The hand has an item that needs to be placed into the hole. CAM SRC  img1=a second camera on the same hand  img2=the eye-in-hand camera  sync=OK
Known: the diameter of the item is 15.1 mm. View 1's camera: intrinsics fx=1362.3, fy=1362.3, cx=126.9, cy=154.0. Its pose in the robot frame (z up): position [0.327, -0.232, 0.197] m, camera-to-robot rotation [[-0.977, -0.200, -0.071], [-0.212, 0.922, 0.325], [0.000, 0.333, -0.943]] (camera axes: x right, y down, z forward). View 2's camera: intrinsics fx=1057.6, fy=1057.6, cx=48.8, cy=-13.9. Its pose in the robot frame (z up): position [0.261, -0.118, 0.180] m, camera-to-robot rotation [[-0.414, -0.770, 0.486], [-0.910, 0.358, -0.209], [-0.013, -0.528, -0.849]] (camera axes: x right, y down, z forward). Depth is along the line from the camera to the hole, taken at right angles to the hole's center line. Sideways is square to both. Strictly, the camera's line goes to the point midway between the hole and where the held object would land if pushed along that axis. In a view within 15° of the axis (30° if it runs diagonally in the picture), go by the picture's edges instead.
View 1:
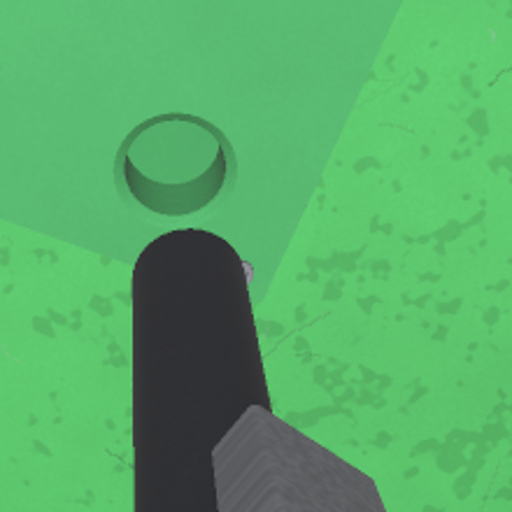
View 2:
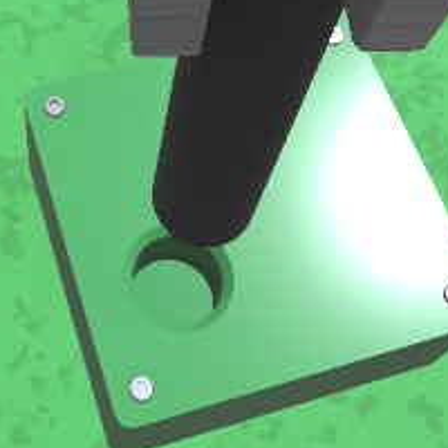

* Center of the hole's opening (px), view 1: (175, 172)
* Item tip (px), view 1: (188, 280)
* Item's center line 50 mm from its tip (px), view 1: (210, 494)
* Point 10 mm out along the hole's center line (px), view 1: (177, 194)
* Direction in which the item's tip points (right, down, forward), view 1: [0.00, -0.33, 0.94]
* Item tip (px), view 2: (203, 197)
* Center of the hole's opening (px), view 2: (178, 276)
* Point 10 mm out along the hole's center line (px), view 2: (183, 259)
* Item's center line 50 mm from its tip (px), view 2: (255, 27)
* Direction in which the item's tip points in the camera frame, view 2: [0.01, 0.53, 0.85]
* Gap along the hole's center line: 4.09 cm
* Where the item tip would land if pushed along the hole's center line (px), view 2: (178, 279)
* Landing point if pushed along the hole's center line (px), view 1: (177, 174)
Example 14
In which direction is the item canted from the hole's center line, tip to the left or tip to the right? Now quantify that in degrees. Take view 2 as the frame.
0 degrees
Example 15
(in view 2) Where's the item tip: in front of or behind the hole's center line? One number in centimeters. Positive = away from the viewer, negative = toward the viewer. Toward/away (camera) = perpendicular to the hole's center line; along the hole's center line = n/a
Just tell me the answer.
-0.05
